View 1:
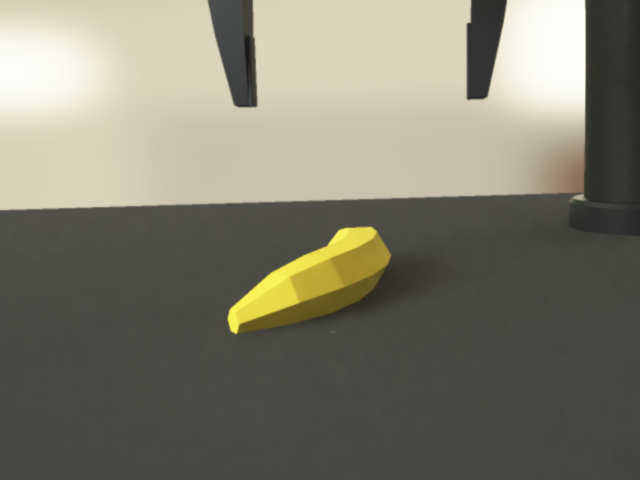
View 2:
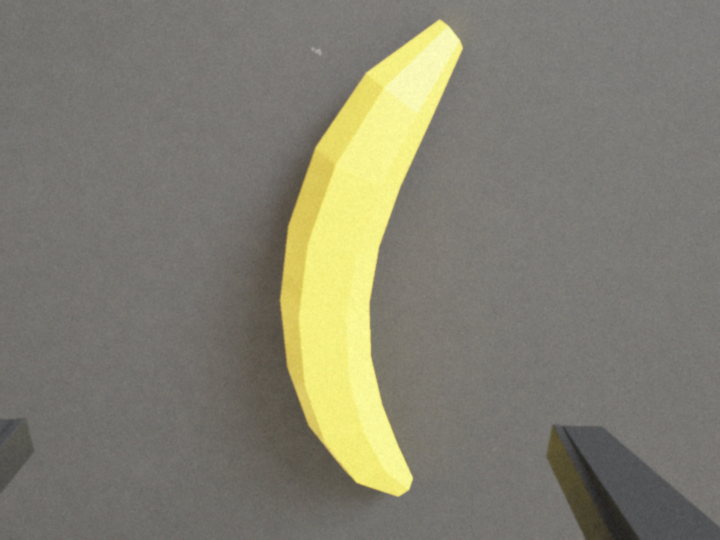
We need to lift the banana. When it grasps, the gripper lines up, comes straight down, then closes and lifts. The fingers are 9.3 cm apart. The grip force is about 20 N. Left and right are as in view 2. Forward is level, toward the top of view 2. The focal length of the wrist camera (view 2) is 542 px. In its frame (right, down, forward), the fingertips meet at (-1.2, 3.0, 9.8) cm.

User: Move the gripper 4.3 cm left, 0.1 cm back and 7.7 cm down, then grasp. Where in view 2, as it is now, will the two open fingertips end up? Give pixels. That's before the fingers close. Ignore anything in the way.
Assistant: (28, 276) and (328, 281)

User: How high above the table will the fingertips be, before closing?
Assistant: 0.7 cm

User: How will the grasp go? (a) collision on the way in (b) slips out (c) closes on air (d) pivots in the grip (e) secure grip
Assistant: a
